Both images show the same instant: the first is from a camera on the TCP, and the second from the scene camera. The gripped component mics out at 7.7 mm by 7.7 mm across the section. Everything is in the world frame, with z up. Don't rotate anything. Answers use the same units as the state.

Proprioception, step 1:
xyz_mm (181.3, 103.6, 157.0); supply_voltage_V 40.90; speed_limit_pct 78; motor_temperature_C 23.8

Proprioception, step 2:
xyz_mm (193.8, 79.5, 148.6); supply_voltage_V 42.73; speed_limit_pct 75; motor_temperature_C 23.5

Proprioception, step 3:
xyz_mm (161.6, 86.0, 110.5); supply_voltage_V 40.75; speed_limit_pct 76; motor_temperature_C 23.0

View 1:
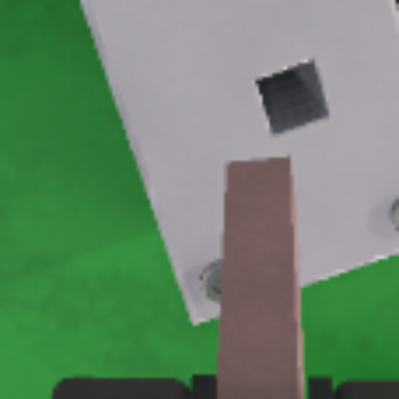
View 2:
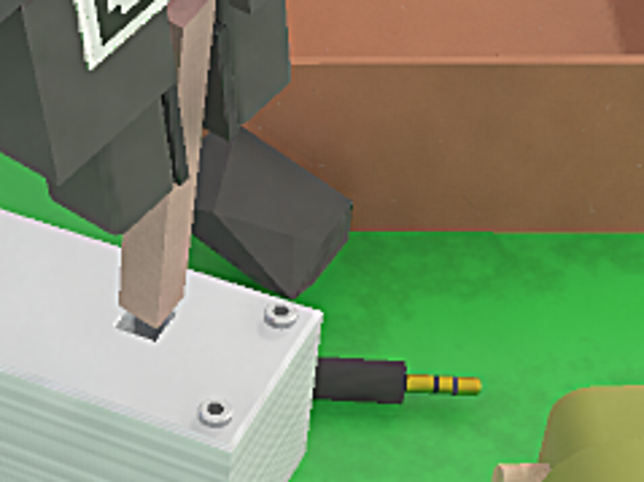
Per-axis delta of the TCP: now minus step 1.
(-19.7, -17.6, -46.5)
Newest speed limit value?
76%
